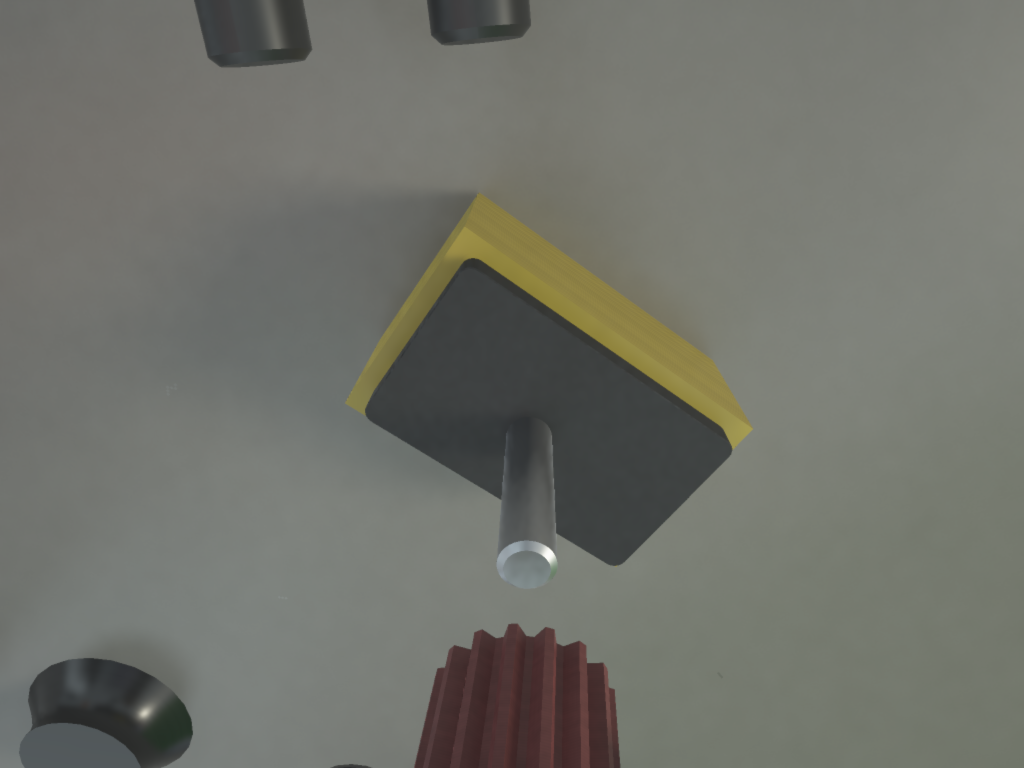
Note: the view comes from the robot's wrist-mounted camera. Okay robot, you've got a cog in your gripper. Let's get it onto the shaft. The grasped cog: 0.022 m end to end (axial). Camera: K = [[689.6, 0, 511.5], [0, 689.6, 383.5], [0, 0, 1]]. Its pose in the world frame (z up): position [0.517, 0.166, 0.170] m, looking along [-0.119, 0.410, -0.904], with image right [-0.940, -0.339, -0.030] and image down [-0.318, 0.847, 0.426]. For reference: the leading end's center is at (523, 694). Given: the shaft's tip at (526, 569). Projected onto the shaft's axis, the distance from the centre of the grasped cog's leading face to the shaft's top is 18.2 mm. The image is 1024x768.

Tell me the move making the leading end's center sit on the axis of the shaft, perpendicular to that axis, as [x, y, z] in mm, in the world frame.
[1.7, -5.3, 0.0]
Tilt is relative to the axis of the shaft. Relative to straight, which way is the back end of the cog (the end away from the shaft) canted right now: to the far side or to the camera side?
Camera side
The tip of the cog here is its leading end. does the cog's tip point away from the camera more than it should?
yes
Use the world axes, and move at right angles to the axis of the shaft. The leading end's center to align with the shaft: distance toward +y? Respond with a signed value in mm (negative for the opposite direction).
-5.3
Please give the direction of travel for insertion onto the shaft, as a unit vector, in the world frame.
[0.00, 0.00, -1.00]
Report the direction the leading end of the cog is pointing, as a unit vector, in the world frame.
[-0.06, 0.02, -1.00]
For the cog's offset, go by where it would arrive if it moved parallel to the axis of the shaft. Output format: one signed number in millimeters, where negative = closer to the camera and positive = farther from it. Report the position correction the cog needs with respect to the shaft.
-5.6
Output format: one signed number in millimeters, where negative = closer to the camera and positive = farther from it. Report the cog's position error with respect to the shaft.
5.6
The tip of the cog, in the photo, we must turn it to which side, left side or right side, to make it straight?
left
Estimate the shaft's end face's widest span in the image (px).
48 px
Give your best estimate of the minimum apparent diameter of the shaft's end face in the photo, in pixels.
37 px
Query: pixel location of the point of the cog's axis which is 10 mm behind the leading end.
(518, 762)
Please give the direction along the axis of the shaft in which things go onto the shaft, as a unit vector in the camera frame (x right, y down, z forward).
[0.03, -0.43, 0.90]
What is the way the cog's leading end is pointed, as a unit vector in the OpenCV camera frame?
[0.08, -0.39, 0.92]
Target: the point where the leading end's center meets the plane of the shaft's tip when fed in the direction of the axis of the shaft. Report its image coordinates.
(525, 597)
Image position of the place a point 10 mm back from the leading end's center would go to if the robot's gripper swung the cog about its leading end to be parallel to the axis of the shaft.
(522, 764)
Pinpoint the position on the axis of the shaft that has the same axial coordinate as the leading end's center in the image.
(525, 664)
